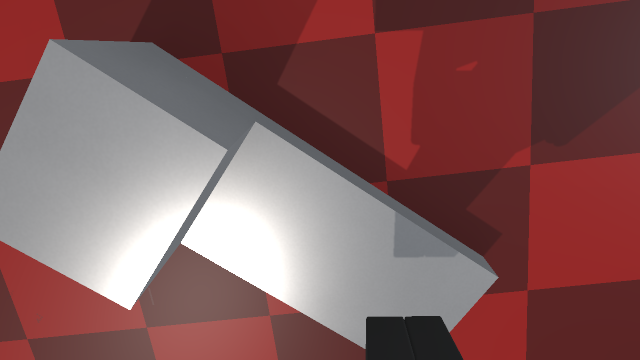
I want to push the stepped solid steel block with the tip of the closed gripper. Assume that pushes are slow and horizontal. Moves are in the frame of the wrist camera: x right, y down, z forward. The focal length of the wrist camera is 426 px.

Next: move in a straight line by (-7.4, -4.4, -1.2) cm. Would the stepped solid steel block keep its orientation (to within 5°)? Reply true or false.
true
